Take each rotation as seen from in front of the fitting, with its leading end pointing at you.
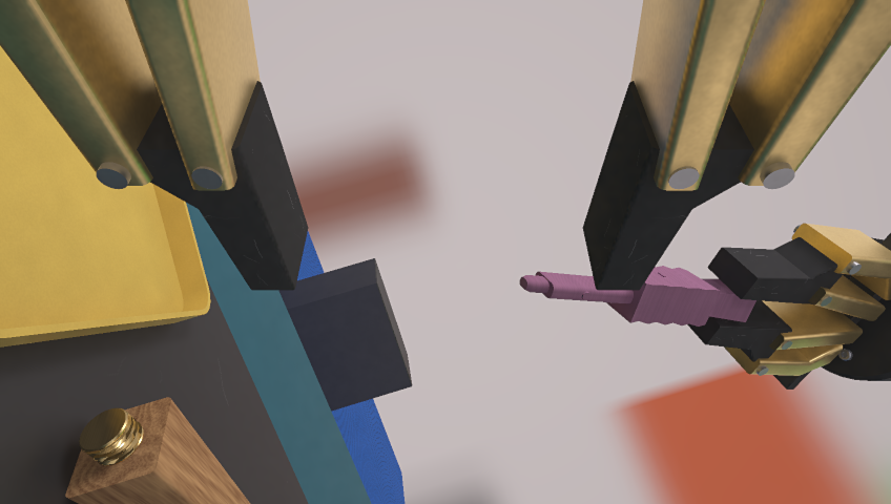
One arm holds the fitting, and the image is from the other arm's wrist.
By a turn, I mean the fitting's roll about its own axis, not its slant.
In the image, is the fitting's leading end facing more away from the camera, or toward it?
toward
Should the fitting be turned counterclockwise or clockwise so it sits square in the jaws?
clockwise
